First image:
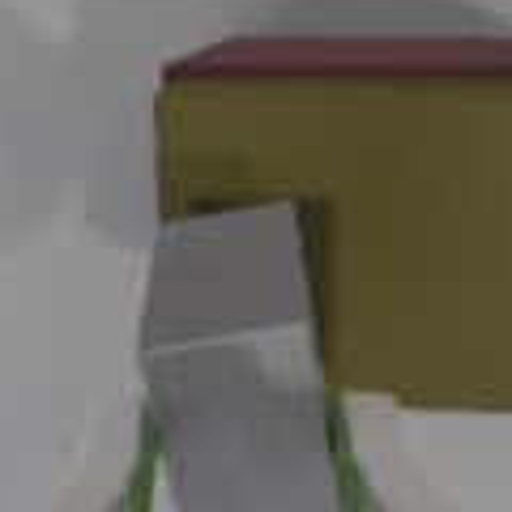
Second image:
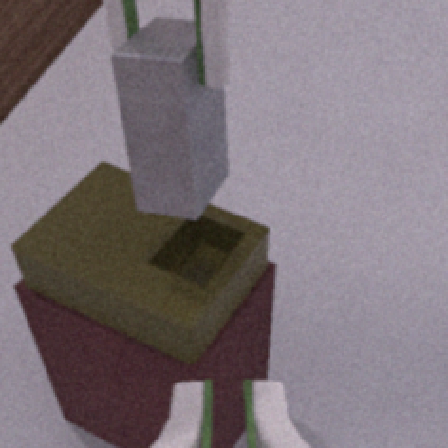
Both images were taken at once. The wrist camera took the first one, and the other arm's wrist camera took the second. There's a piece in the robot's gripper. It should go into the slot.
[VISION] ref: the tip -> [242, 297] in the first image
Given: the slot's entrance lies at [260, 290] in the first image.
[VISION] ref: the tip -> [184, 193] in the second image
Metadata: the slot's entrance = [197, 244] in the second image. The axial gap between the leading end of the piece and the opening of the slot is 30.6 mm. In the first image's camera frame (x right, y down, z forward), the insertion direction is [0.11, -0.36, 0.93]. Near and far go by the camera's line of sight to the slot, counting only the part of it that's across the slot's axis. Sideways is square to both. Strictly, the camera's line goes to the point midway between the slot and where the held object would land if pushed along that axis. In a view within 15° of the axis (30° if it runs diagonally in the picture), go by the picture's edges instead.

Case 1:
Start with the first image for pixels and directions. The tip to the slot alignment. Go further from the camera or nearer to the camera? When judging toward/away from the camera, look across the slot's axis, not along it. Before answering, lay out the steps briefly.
The first image: tip at [242, 297], slot at [260, 290]
The second image: tip at [184, 193], slot at [197, 244]
Let g be the gap along the axis, d the offset away from the first image's camera, and s the offset to the right in the first image
s ≈ -2.6 mm
In the first image it looks 2.4 mm out along the axis: 0.28 g + 0.96 d + 0.02 s = 2.4
In the second image it looks 18.4 mm out along the axis: 0.73 g + 0.37 d + 0.58 s = 18.4
Solving: g = 30.5 mm, d = -6.3 mm
Final answer: Further
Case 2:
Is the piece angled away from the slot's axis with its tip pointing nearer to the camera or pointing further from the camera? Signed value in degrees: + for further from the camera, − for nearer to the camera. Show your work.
Tip at [242, 297]
50 mm back along its center line: [245, 431]
If it were straight, that would be at [197, 392]
The difference has a component of 18.0 px further from the camera
At about 6.72 px/mm, that's 18.0 / 6.72 = 2.7 mm
Its back end leans asin(2.7 / 50) = 3° that way, so its tip points nearer to the camera
Final answer: -3
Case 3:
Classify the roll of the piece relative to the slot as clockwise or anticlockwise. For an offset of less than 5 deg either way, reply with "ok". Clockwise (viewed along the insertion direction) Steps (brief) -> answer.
Across its tip, its midline runs from [181, 308] to [304, 286]
Matched to the slot, that would run from [180, 298] to [305, 296]
So it's rolled about 10° anticlockwise
Final answer: Anticlockwise
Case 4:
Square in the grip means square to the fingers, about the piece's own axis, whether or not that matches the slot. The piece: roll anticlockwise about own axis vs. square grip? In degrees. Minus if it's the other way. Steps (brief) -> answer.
Across its tip, its midline runs from [181, 308] to [304, 286]
Square in the fingers, that would run from [180, 298] to [305, 296]
So it's rolled about 10° anticlockwise
Final answer: 10
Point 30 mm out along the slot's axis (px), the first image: [242, 333]
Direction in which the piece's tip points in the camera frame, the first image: [-0.02, -0.46, 0.89]
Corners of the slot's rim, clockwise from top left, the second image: [192, 208], [246, 229], [202, 283], [147, 258]
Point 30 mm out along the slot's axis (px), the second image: [194, 184]
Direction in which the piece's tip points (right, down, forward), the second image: [0.04, 0.69, 0.73]
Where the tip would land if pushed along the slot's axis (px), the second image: [188, 254]
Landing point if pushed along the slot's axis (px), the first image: [261, 258]
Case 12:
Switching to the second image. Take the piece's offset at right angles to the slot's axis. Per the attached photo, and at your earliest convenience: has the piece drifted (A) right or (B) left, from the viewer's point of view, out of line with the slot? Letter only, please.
B
